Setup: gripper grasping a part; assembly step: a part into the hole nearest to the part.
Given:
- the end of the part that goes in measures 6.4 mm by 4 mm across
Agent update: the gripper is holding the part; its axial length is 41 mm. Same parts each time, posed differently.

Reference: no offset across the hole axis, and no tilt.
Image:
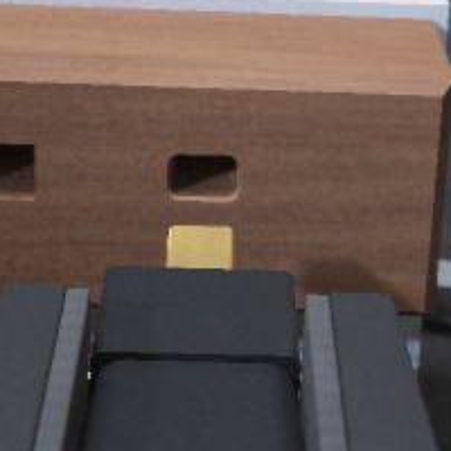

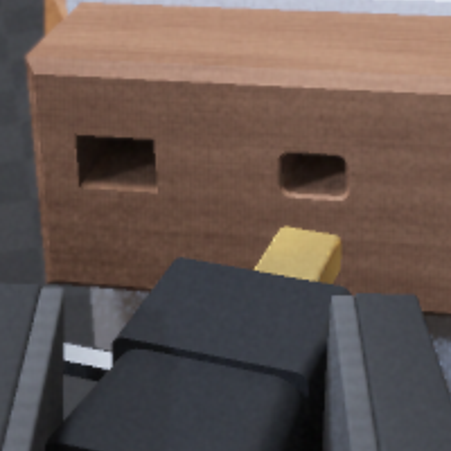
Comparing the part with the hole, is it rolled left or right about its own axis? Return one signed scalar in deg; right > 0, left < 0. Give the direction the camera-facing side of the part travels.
3

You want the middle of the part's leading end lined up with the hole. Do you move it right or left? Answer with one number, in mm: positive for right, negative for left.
-2

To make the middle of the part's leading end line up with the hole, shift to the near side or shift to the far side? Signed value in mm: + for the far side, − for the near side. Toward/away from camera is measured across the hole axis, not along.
2
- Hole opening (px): (313, 176)
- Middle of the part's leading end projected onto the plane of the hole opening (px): (341, 168)
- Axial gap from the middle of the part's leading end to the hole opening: 17 mm

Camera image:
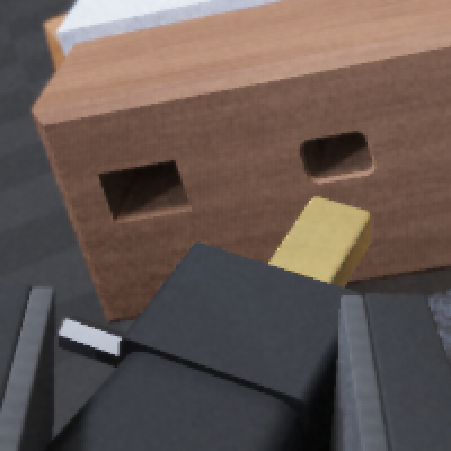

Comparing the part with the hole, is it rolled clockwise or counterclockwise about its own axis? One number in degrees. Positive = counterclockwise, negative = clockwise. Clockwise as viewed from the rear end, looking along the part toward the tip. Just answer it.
-19

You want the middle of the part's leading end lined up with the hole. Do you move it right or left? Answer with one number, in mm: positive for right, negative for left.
-2

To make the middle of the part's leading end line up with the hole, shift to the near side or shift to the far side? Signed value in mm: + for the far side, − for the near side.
5
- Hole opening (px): (337, 157)
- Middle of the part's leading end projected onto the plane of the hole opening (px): (359, 123)
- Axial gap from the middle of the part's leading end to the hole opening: 19 mm

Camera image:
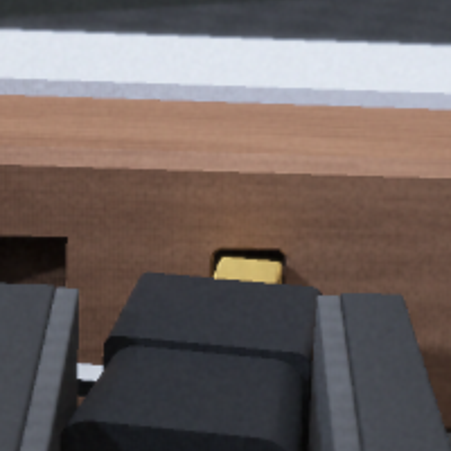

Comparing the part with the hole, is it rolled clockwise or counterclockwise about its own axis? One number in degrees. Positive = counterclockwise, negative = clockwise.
0

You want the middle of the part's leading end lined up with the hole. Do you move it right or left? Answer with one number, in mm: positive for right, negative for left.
0

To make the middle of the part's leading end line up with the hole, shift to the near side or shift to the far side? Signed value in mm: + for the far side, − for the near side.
0
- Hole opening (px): (249, 274)
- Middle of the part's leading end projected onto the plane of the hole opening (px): (250, 275)
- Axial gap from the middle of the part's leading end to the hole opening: 1 mm

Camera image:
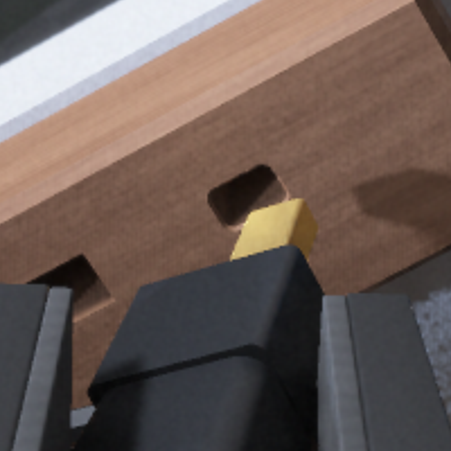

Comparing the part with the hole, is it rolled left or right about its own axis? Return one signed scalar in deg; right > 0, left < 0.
4

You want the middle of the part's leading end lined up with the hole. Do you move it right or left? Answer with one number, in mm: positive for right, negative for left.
-3

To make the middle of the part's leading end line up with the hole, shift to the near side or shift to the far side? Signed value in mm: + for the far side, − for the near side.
2
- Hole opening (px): (248, 197)
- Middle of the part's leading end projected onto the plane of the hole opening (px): (280, 177)
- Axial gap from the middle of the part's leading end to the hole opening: 9 mm

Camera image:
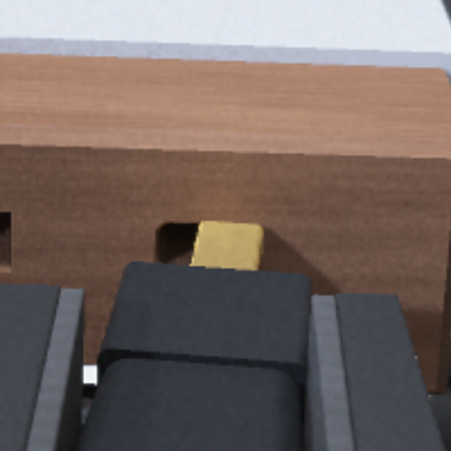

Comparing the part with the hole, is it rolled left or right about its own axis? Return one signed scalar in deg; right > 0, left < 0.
0

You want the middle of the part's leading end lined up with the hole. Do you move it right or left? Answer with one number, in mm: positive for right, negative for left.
-4

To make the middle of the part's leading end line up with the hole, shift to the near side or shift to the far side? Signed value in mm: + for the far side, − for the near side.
1
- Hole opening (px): (195, 247)
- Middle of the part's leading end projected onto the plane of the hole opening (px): (230, 237)
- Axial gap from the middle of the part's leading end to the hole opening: 0 mm

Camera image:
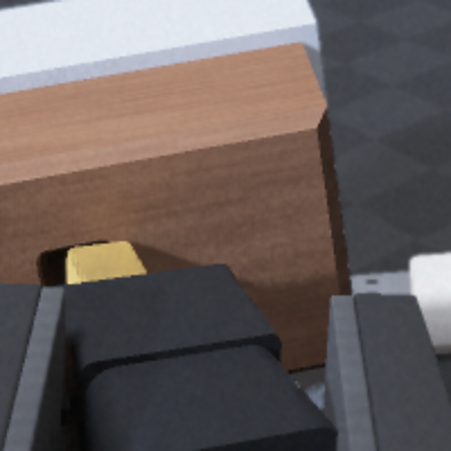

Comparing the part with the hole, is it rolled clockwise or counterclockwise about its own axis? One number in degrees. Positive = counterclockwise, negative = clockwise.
-11

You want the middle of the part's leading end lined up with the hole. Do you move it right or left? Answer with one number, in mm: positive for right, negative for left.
-2

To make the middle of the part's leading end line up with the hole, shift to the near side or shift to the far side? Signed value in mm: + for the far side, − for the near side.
1
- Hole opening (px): (79, 270)
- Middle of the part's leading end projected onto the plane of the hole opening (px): (98, 256)
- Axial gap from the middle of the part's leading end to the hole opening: 1 mm

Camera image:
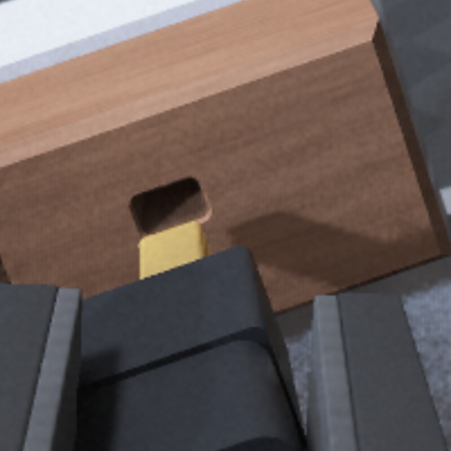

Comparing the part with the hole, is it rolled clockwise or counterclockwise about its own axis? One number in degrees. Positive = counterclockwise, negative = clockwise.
0

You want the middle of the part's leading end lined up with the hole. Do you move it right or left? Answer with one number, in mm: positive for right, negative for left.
0

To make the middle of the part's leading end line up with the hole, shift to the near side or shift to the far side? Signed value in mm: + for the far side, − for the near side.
0
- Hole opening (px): (170, 208)
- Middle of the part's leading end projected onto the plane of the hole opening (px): (171, 209)
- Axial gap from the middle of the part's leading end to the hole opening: 7 mm
